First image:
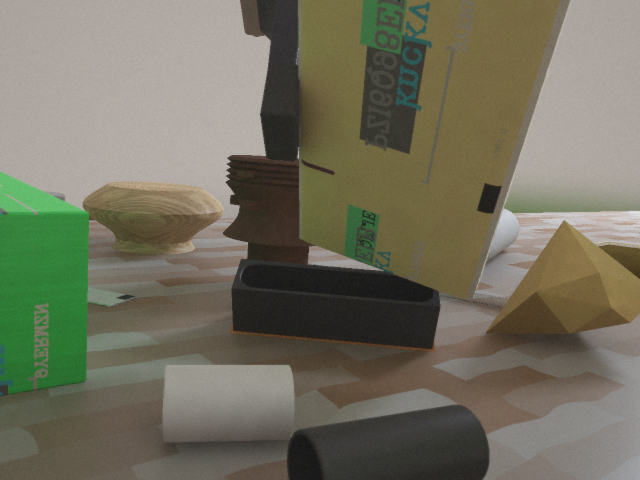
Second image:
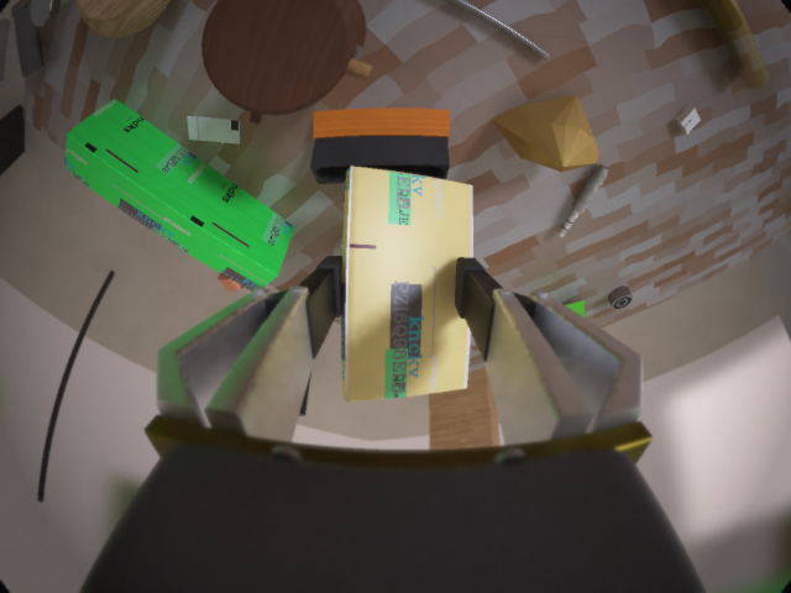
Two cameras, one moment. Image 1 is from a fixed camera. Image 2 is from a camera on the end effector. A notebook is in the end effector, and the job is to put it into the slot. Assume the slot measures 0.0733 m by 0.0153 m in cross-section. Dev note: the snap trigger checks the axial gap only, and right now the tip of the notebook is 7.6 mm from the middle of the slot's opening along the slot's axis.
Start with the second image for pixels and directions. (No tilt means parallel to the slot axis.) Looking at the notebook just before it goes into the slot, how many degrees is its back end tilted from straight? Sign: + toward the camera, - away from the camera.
-14°
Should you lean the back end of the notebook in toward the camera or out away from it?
toward
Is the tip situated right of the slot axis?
Yes
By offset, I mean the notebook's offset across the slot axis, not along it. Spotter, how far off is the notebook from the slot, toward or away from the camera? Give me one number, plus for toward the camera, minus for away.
+8 mm
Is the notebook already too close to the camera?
Yes
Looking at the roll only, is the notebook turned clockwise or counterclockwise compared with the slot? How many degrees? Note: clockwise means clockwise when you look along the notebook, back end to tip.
20° clockwise
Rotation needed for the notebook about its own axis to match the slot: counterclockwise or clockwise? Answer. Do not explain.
Counterclockwise
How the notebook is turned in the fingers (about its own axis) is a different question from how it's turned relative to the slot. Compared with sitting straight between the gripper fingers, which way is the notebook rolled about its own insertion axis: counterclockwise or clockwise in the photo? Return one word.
clockwise
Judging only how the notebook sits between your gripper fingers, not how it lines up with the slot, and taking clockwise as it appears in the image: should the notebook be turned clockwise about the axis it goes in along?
No
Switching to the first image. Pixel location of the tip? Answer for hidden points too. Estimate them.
(385, 258)
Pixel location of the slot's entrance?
(336, 281)
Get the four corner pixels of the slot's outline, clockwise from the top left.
(245, 262), (431, 278), (434, 302), (238, 285)
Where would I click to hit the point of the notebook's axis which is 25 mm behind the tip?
(392, 212)
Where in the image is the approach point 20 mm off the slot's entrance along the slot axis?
(339, 238)
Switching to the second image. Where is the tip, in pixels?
(411, 177)
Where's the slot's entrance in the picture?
(379, 173)
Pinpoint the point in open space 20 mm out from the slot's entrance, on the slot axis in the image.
(378, 203)
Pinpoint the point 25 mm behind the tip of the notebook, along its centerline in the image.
(411, 222)
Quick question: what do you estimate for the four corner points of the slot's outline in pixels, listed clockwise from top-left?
(314, 168), (445, 167), (442, 181), (320, 182)
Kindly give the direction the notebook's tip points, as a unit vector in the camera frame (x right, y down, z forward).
[0.02, -1.00, -0.05]
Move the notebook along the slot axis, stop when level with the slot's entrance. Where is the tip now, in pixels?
(411, 166)
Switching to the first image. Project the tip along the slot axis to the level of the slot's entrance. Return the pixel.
(383, 274)
